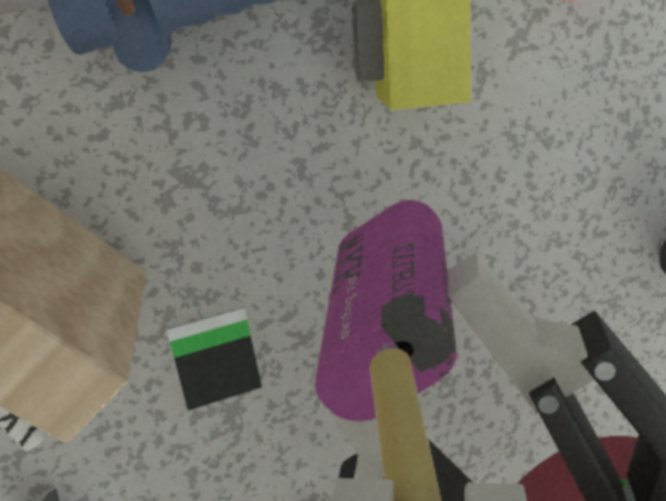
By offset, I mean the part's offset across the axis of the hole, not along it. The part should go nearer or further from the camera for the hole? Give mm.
Further, 2 mm.
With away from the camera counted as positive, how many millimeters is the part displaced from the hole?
-2 mm
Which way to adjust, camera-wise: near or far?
Far.
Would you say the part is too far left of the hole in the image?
Yes
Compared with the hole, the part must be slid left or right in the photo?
Right
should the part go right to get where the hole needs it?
yes
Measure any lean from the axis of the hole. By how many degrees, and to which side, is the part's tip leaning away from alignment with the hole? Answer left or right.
8 degrees, left
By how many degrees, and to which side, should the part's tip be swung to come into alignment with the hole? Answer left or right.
8 degrees, right
